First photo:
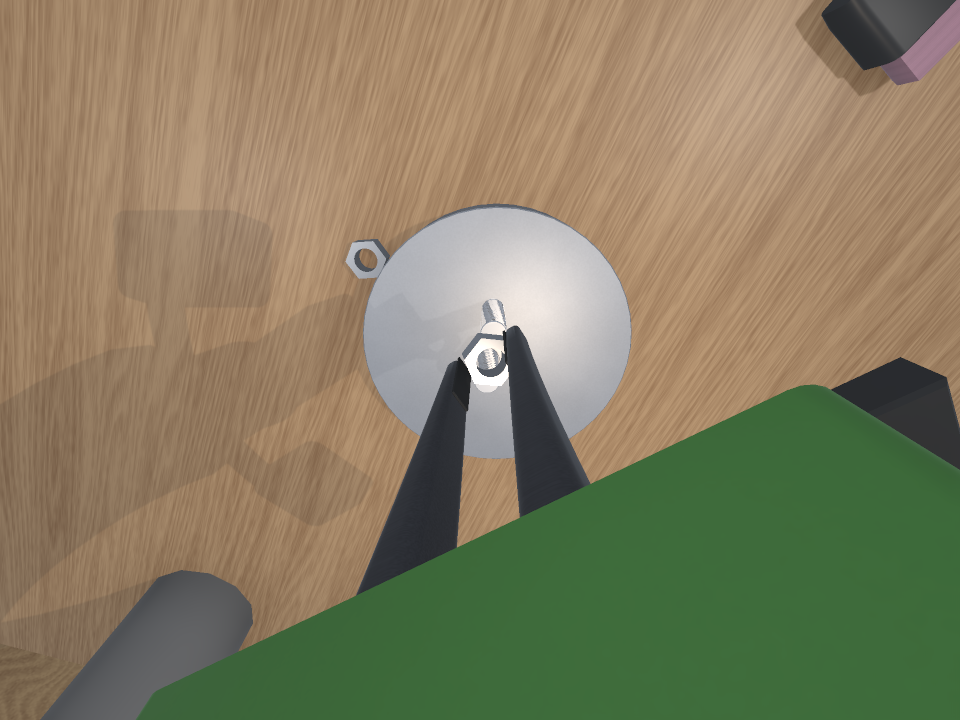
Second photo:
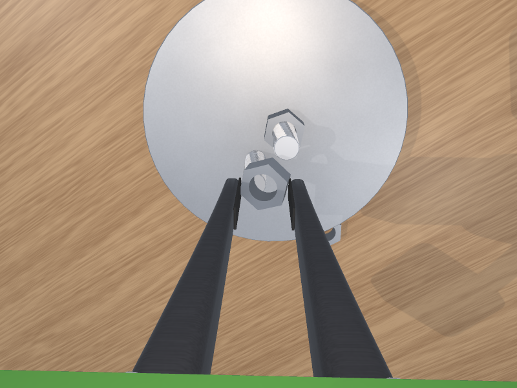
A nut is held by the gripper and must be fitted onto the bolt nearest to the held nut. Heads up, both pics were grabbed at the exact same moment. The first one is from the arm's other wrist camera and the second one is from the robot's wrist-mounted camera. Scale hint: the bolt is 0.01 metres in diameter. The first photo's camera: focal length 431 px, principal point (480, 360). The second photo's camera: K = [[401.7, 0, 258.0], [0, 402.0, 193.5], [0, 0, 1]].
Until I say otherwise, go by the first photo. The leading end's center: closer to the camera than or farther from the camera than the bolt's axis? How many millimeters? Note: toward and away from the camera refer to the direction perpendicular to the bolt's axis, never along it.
farther, 6 mm
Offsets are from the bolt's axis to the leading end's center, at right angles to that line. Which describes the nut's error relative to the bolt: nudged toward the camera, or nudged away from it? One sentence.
It's nudged away from the camera.
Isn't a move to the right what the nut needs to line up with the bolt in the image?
Yes
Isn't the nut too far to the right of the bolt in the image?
No
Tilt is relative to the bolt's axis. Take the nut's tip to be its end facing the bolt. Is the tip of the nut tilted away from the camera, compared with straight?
Yes
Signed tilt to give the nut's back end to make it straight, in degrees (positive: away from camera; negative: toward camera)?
+6°
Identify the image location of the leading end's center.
(487, 355)
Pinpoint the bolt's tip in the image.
(493, 333)
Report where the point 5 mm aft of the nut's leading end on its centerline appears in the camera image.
(489, 359)
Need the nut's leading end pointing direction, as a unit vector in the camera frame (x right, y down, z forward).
[-0.15, -0.28, 0.95]
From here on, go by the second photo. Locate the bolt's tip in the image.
(253, 184)
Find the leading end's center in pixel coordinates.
(267, 179)
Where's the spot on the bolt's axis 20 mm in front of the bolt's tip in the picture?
(252, 205)
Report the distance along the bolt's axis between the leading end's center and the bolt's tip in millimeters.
5 mm
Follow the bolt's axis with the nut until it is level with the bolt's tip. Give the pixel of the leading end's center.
(267, 174)
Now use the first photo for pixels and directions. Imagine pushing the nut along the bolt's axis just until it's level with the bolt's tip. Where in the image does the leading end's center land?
(487, 350)
